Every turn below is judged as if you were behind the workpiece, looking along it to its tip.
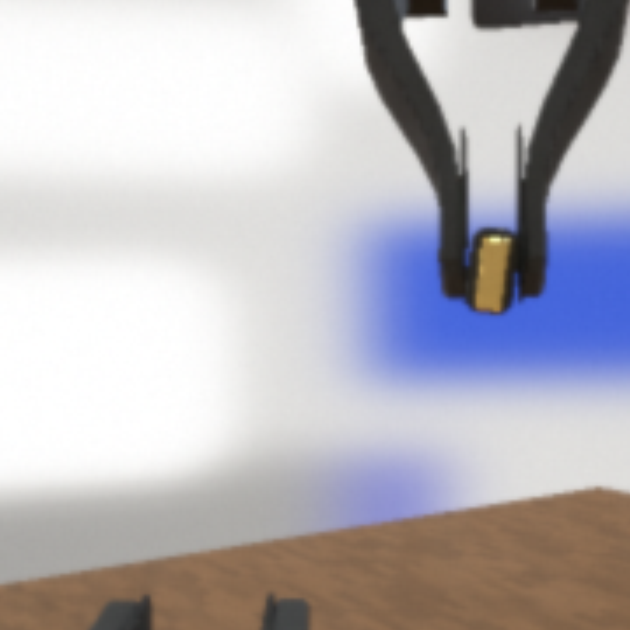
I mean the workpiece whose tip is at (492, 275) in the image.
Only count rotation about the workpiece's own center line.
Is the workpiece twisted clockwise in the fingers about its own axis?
no
